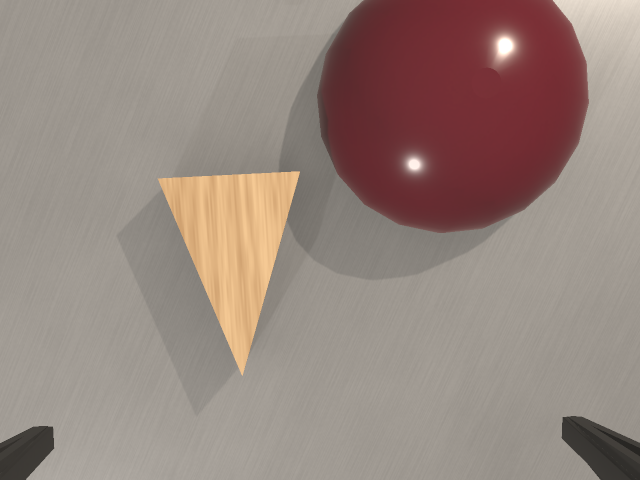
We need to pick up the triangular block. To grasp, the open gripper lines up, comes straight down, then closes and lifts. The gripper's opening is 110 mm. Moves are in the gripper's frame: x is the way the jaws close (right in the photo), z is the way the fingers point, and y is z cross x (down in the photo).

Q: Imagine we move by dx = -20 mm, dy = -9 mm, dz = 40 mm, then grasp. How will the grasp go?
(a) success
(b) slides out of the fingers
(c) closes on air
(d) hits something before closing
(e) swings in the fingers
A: a
